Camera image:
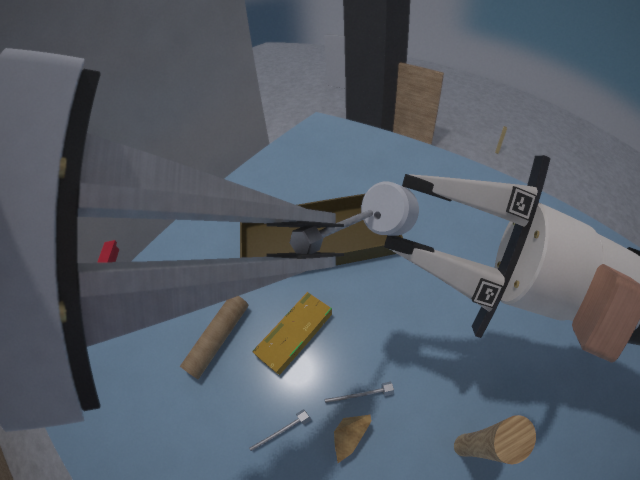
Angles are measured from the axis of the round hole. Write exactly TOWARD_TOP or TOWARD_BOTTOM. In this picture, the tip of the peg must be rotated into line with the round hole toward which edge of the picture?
TOWARD_BOTTOM
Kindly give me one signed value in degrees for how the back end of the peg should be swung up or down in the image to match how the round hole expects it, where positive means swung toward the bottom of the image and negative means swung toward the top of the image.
-16°
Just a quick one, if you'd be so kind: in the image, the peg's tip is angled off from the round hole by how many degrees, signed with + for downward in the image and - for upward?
-16°
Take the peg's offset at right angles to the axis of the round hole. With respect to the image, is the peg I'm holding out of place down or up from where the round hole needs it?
up
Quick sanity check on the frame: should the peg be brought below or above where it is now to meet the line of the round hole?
Below
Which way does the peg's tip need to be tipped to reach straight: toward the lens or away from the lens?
Toward the lens, by 4°.
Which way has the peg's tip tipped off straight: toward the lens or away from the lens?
Away from the lens, by 4°.
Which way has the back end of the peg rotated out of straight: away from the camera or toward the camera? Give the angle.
Toward the camera, 4°
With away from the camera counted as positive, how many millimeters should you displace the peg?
-3.9 mm
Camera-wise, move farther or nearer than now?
Nearer
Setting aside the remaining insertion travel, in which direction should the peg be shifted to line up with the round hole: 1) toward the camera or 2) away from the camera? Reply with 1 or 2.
1
